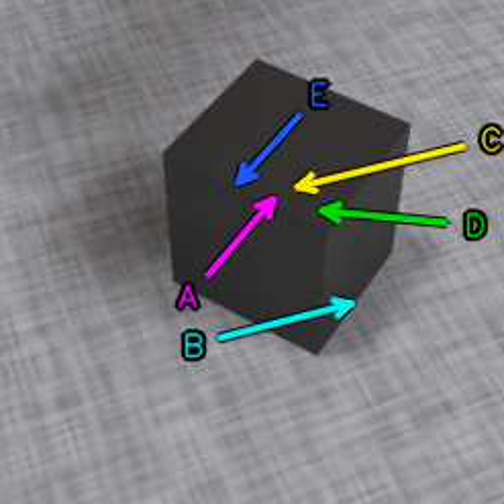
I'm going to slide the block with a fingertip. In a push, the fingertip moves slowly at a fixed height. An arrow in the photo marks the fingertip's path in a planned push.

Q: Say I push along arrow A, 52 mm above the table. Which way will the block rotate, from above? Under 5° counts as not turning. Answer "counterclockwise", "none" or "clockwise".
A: none
